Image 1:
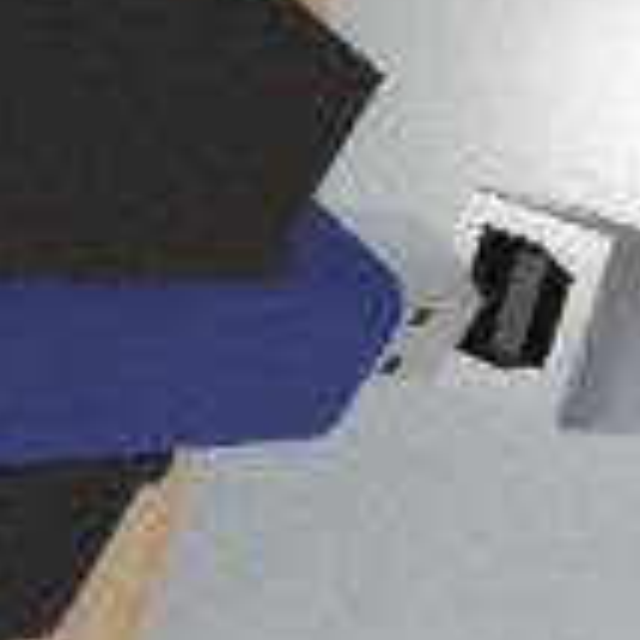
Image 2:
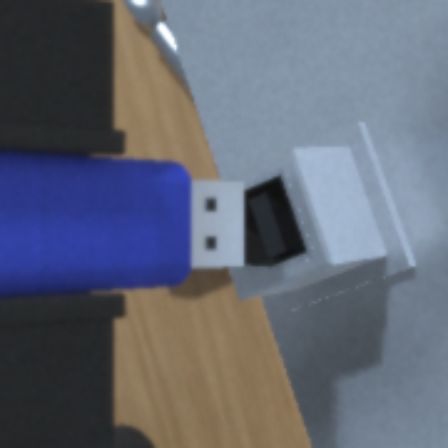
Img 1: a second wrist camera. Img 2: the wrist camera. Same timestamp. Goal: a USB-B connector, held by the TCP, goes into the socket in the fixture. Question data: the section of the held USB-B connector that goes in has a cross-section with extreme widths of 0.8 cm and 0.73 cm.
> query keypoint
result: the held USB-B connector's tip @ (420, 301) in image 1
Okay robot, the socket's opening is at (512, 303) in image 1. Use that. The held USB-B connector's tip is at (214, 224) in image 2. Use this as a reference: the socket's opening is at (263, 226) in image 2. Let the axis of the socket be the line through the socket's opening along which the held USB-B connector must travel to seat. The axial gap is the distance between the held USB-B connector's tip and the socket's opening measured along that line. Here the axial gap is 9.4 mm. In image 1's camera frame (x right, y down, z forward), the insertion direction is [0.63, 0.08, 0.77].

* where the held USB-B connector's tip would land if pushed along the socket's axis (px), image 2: (262, 218)
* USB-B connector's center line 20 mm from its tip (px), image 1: (206, 303)
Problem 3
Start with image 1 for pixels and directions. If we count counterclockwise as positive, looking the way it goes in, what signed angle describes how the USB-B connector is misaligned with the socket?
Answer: -20°
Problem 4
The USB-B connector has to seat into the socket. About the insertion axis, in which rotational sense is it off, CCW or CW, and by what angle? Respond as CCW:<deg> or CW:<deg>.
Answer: CW:20
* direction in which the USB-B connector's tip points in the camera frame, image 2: [0.62, 0.00, 0.78]
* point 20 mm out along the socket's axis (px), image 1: (317, 274)
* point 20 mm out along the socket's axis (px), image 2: (154, 239)
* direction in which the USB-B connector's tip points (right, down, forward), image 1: [0.62, 0.00, 0.78]
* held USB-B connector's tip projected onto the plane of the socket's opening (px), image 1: (506, 314)
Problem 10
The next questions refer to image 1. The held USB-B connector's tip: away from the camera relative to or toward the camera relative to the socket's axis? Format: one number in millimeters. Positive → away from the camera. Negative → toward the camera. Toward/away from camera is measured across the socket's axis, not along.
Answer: +0.3
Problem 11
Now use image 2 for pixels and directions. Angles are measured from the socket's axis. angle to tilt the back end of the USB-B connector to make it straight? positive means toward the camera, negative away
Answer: +3°
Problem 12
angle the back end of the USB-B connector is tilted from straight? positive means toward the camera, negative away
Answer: -3°
